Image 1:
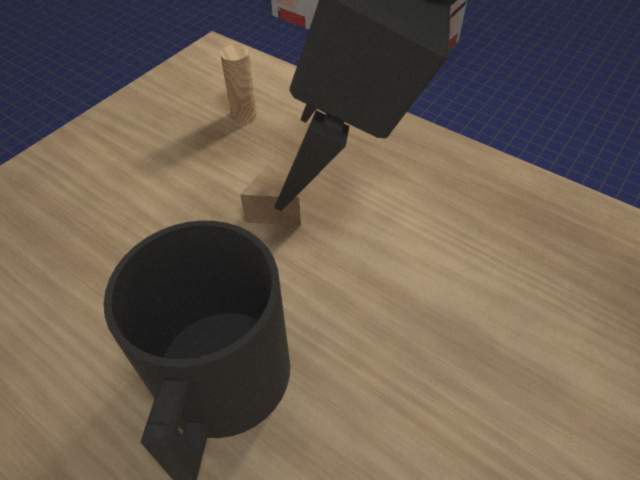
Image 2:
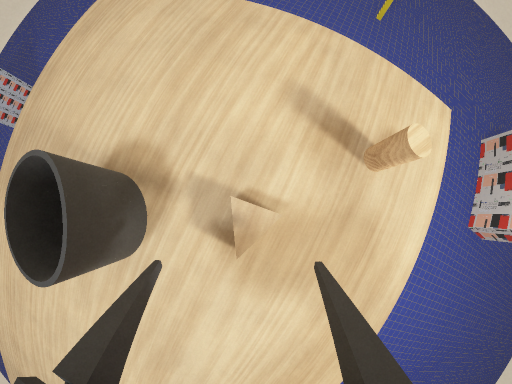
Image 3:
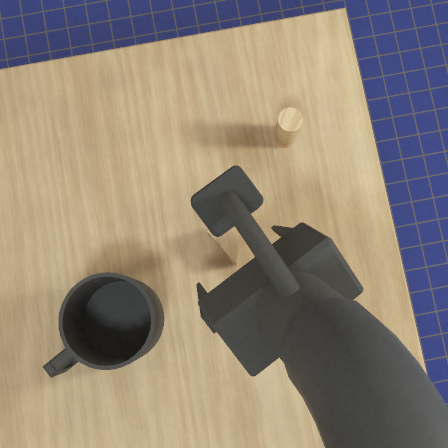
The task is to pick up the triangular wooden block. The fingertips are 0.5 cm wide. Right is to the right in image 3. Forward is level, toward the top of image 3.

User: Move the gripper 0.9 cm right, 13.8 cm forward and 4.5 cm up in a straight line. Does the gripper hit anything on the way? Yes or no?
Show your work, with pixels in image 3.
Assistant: Path of the gripper's tip: (236, 256) to (247, 90)
Height above the table: 6.2 cm to 10.7 cm
Nothing is in the way.
Answer: No
